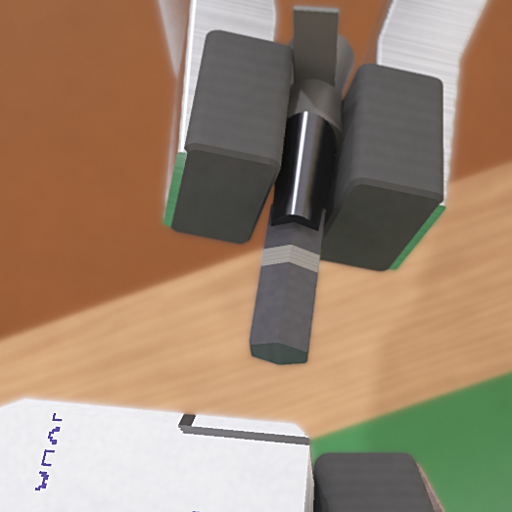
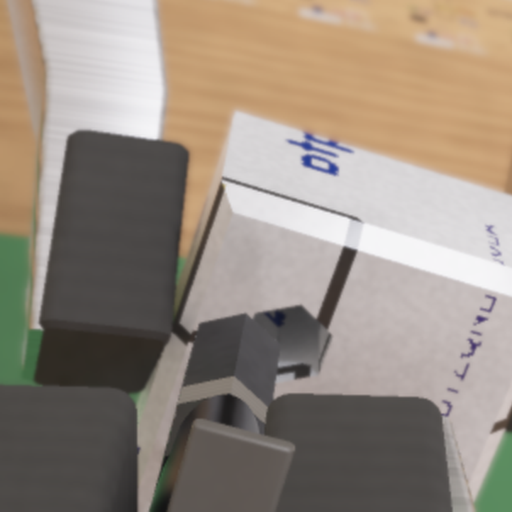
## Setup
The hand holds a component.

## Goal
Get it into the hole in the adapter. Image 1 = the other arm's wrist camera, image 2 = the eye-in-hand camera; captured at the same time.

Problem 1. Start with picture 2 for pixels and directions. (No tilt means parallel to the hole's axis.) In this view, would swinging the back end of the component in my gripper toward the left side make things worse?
Yes

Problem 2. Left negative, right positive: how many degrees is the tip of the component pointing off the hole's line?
2°

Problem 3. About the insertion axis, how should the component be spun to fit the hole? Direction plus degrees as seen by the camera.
CW 3°

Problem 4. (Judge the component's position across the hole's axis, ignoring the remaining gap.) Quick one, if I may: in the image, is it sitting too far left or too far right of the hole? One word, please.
left

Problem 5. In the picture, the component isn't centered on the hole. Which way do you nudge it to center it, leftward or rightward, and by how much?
Rightward, 3.9 mm

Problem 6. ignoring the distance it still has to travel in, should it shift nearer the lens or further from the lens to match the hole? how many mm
further from the lens, 4.3 mm

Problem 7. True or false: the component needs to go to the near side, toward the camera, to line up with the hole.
False

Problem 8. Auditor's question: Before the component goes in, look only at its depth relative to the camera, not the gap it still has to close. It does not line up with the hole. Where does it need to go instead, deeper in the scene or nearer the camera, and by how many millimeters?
Deeper in the scene, 4.3 mm
